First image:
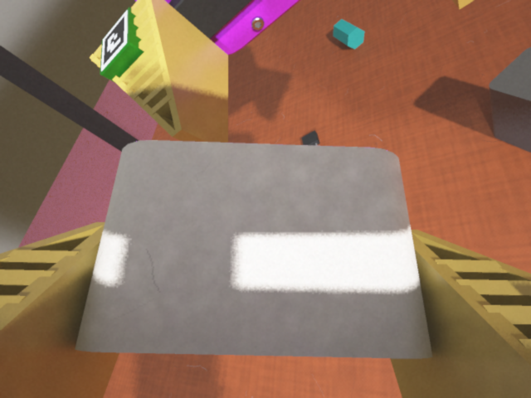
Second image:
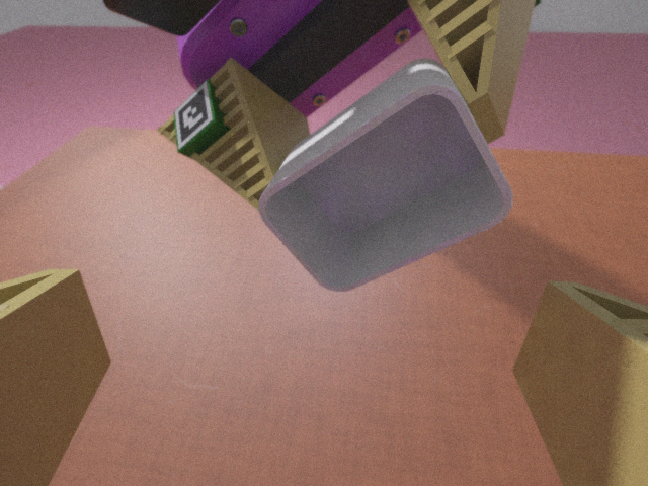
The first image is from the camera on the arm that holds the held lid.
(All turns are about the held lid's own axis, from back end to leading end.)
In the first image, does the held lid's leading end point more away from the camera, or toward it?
away
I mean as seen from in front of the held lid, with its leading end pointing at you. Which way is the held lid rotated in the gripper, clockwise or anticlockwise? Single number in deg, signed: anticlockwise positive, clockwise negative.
0
